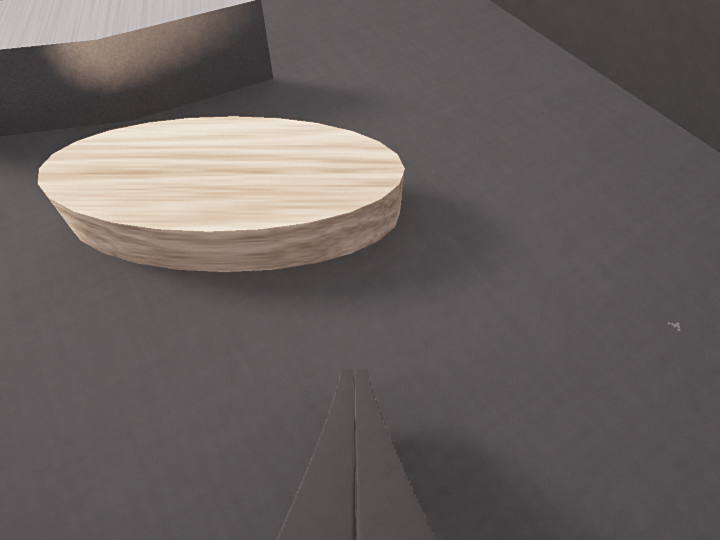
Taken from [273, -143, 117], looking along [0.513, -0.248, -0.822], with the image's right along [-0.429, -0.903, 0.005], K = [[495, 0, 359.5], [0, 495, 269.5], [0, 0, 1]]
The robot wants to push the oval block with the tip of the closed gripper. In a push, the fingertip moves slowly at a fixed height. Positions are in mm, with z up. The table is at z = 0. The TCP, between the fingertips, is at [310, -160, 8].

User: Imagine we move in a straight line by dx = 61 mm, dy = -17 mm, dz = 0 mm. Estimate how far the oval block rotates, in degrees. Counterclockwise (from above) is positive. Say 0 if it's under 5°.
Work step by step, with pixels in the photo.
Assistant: The push goes from [354, 400] to [319, 197].
In the photo, it goes mostly up.
The center of mass is at [229, 191].
The push's line passes right of the center of mass.
Pushing up, right of the center of mass, turns it counterclockwise.
Answer: 20
